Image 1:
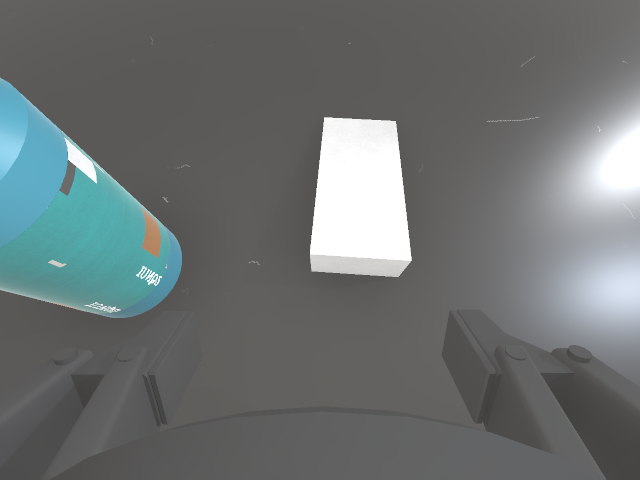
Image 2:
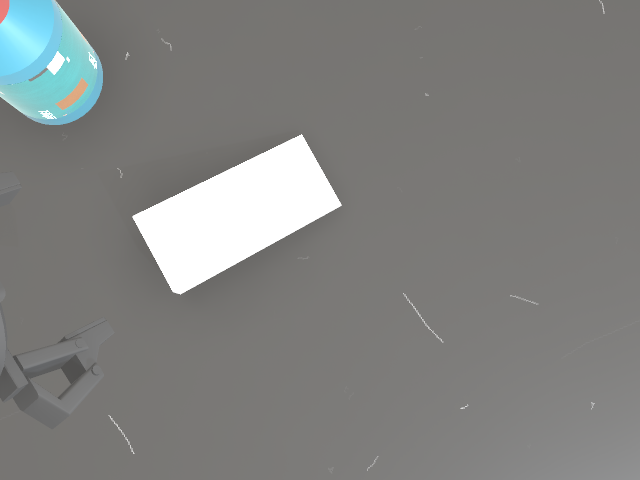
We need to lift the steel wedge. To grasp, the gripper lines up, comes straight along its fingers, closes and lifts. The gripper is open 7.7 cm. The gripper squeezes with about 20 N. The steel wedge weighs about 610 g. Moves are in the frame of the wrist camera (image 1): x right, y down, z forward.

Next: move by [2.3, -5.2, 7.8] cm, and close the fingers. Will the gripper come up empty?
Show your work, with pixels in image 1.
Open fingertips: [292, 199] and [431, 198]
Their height above the table: 1.3 cm
Way in: clear.
The fingers overlap it by 2.6 cm from their tips.
Width at the pads: 4.8 cm
Once gripped, the pads press on it head-on.
Weight: about 610 g
Center of mass: [358, 203]
The pads can hold that.
Answer: No
